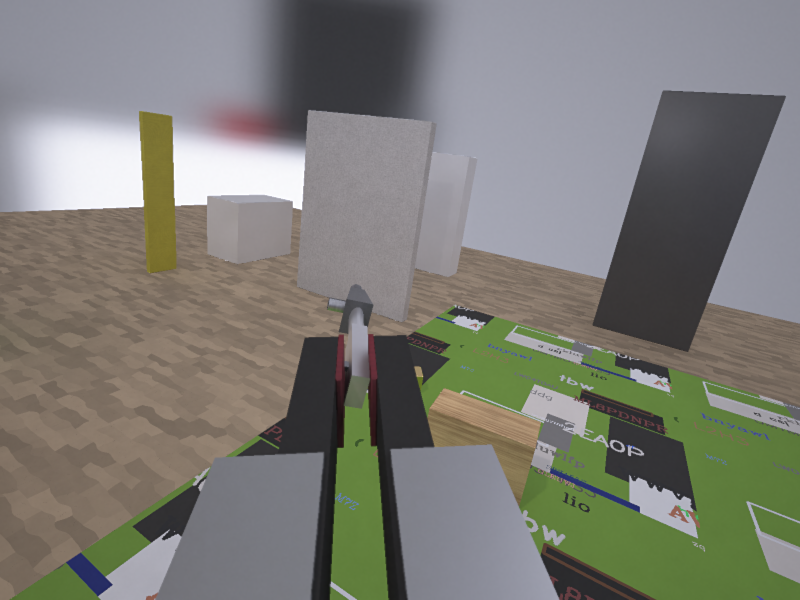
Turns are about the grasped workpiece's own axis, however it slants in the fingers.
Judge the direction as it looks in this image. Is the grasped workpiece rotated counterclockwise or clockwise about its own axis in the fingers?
clockwise
